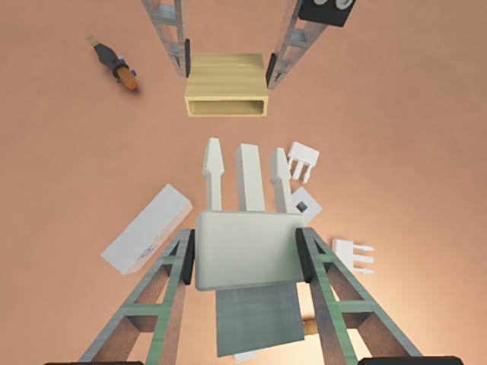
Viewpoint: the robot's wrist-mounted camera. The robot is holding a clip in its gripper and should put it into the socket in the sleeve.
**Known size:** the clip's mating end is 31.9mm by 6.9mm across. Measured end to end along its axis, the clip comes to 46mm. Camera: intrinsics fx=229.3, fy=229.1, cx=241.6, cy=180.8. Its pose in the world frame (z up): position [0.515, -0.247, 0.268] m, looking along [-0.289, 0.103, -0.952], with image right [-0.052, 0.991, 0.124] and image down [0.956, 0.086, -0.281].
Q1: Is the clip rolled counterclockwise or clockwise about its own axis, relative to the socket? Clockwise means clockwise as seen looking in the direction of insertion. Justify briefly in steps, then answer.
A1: Across its leading end, its midline runs from [207, 143] to [279, 153]
Matched to the socket, that would run from [206, 150] to [284, 146]
So it's rolled about 20° clockwise
Answer: Clockwise
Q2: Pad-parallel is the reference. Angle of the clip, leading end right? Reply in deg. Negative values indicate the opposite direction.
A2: -3
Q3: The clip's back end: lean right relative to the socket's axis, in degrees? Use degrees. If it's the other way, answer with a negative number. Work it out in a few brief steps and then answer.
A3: Leading end at [245, 148]
30 mm back along its center line: [253, 229]
If it were straight, that would be at [248, 221]
The difference has a component of 6.4 px right
At about 3.27 px/mm, that's 6.4 / 3.27 = 2.0 mm
Its back end leans asin(2.0 / 30) = 4° that way, so its leading end points left
Answer: 4
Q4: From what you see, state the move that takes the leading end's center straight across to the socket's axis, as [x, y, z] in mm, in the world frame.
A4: [0.4, -7.7, -0.7]
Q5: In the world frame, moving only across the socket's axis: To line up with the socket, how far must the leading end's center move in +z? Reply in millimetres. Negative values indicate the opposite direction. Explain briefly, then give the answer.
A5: Move right ≈ -7.7 mm, along [-0.06, 0.99, 0.09]
Move away from the camera ≈ 0.0 mm, along [0.35, 0.11, -0.93]
z: -7.7 × 0.09 + 0.0 × -0.93 = -0.7 mm
Answer: -0.7
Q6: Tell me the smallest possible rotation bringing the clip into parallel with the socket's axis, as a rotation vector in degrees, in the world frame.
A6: [2, -13, -5]
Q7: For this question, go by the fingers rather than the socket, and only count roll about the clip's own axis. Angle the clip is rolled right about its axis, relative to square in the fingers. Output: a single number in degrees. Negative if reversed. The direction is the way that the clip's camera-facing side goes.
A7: 20
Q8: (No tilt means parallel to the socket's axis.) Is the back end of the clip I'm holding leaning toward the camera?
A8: No.
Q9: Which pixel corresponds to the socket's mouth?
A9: [226, 107]
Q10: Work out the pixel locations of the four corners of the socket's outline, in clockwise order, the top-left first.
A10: [187, 100], [264, 99], [263, 114], [190, 115]
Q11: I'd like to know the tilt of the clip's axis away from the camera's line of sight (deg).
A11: 59°
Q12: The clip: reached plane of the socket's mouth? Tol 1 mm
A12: No
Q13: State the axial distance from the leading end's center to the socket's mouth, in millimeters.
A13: 24.7 mm
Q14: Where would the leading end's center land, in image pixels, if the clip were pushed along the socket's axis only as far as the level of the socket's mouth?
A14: [244, 108]
